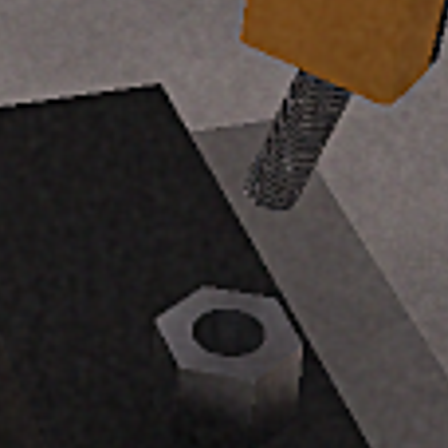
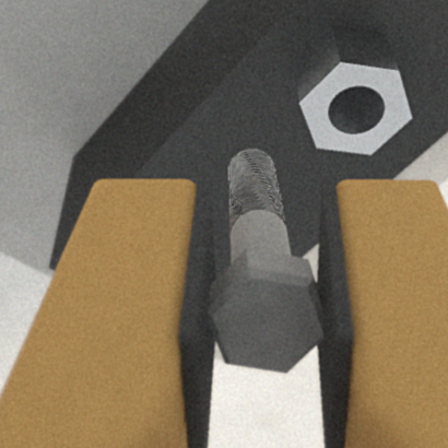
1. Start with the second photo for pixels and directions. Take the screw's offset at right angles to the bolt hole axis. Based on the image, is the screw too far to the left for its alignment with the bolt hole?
Yes
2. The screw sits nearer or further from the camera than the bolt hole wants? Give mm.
Further, 1.3 mm.
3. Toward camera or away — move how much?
1.3 mm toward the camera.
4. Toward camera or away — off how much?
1.3 mm away from the camera.
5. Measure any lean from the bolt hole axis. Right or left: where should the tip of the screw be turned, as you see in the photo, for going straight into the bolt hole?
right
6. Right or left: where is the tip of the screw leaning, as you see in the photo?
left
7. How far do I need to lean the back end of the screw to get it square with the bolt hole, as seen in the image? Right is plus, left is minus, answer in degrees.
-2.8°
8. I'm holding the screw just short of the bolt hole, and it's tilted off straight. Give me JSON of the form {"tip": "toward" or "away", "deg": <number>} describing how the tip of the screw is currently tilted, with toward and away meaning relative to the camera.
{"tip": "away", "deg": 17.2}
